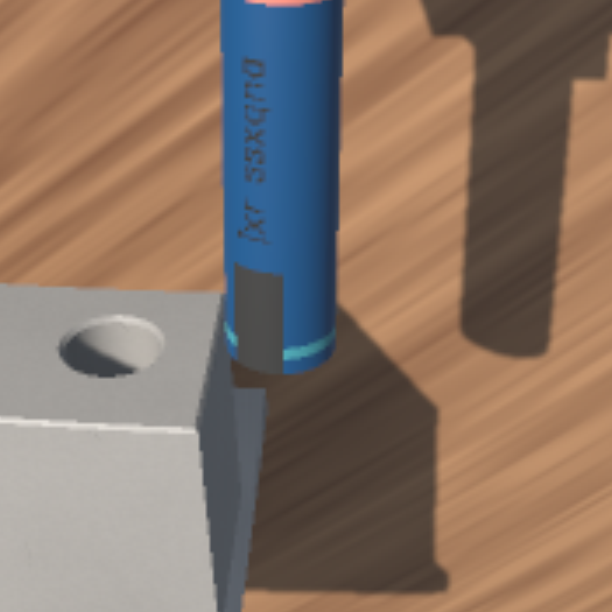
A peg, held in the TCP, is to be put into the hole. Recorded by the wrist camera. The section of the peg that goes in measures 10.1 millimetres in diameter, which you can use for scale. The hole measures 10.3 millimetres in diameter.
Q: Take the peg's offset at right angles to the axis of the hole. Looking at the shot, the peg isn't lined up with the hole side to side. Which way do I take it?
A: Left
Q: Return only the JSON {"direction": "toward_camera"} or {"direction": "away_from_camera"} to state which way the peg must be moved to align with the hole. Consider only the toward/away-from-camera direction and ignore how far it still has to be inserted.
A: {"direction": "away_from_camera"}
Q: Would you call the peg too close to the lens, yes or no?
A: Yes
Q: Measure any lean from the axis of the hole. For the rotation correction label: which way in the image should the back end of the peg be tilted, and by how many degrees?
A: Left, 2°
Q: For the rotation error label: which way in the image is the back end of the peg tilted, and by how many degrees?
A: Right, 2°
